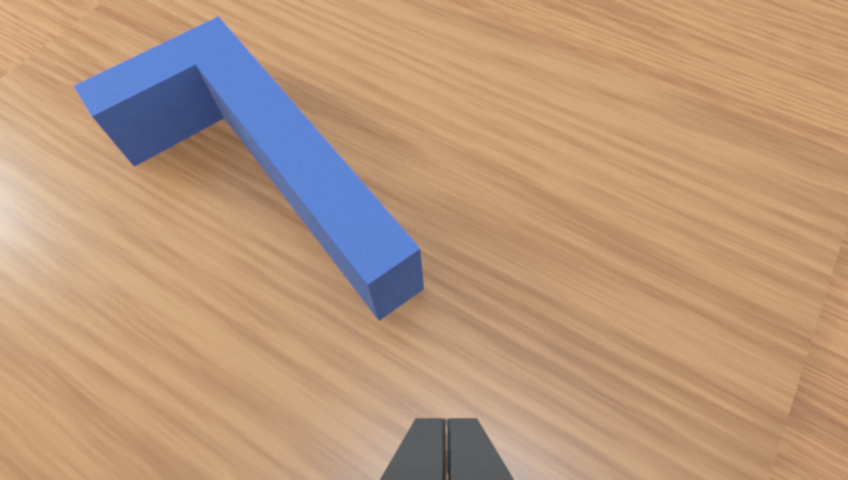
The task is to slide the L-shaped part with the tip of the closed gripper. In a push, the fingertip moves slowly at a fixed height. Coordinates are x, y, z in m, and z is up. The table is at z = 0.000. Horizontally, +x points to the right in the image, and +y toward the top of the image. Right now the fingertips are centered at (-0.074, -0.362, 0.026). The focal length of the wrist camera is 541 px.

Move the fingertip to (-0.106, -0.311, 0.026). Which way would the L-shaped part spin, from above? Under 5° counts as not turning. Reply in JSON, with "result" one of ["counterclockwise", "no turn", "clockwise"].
{"result": "no turn"}

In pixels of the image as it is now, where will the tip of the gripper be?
(340, 264)

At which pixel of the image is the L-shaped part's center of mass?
(257, 142)

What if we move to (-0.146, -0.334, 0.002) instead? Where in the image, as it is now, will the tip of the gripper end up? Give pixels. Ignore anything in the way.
(228, 360)

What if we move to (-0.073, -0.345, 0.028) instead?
(446, 368)

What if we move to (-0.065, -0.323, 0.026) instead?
(473, 296)
